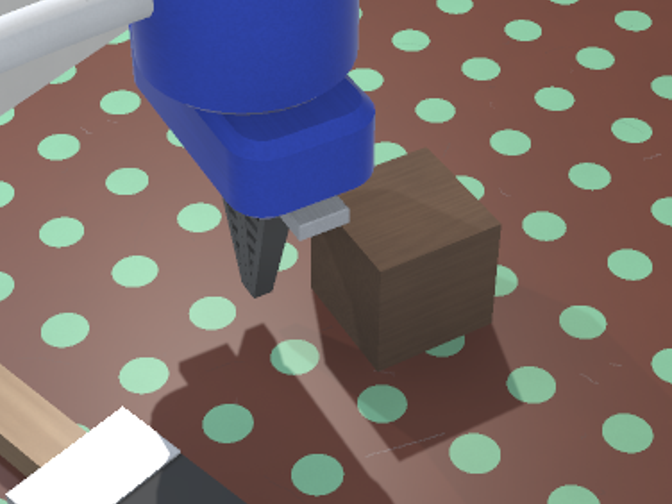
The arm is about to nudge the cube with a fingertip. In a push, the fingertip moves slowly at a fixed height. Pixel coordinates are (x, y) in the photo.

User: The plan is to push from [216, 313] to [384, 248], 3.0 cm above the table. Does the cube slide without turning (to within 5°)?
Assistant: Yes
